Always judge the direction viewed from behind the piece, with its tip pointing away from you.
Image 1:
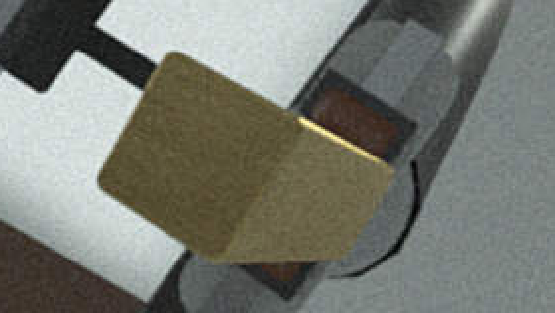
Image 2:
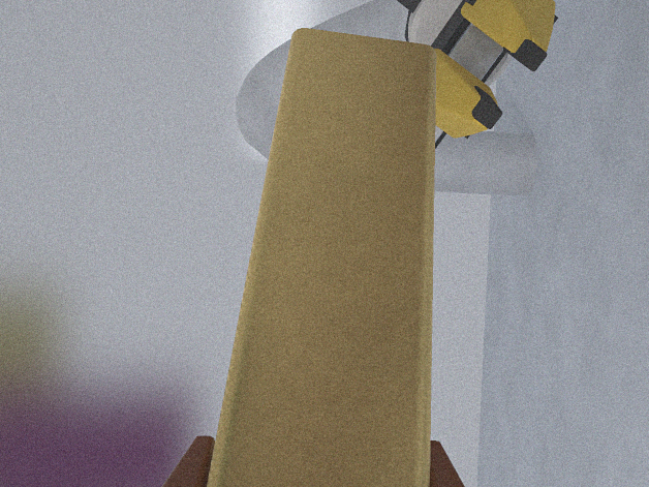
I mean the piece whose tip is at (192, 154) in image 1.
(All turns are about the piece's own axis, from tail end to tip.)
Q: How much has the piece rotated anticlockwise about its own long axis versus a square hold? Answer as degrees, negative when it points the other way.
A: -4
